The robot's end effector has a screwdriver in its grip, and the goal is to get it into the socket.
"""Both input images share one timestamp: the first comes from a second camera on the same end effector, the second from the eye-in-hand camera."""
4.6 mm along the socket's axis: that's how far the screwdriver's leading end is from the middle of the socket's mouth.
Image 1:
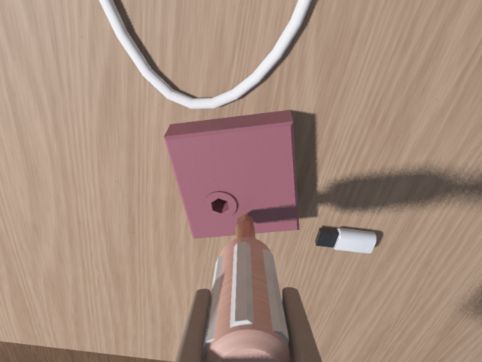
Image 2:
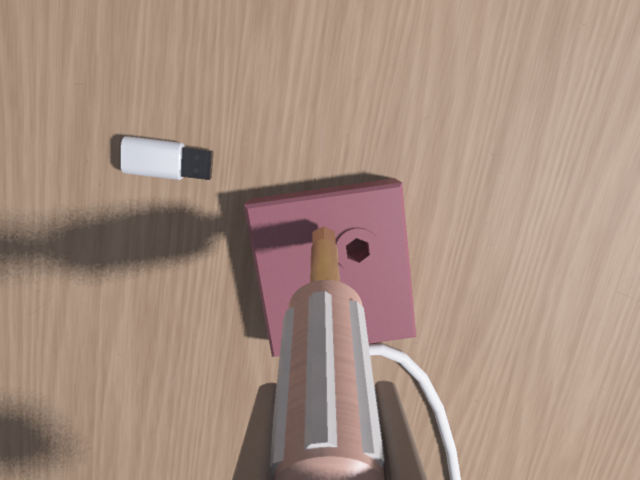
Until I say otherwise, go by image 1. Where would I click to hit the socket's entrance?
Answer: (220, 205)
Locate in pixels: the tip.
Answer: (245, 221)
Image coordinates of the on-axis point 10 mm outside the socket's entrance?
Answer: (218, 217)
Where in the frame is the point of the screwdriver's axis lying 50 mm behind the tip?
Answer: (246, 269)
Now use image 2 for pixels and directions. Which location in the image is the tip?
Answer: (323, 236)
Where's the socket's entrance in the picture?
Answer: (357, 250)
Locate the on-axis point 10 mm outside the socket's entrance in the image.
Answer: (360, 257)
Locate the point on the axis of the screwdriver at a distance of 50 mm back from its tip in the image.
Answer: (325, 323)
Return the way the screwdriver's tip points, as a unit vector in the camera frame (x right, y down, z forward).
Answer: [0.00, -0.52, 0.85]
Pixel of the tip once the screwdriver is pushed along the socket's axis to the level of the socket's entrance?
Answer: (323, 233)
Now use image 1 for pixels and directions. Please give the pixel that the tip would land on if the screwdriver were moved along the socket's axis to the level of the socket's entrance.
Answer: (245, 216)
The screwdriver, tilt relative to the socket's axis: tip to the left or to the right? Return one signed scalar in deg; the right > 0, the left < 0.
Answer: 0
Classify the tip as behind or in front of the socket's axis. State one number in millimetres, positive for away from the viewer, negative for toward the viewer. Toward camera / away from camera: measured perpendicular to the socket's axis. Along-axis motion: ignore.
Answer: 6.1
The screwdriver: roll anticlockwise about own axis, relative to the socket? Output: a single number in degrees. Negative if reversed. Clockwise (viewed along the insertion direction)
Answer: -6
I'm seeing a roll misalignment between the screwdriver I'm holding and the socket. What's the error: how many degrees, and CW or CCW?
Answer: 6° CW
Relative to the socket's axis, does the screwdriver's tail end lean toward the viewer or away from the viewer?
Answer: toward
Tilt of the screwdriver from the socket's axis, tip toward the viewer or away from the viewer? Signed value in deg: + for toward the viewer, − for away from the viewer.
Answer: -17
